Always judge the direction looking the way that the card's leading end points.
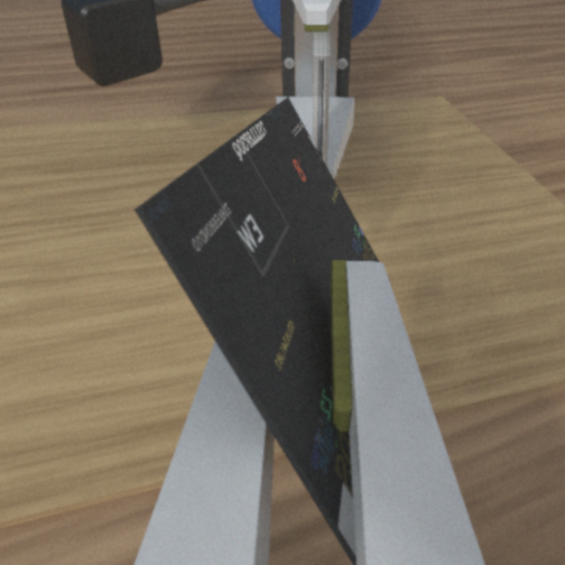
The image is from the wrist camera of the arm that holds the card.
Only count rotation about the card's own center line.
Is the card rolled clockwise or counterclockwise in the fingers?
Counterclockwise
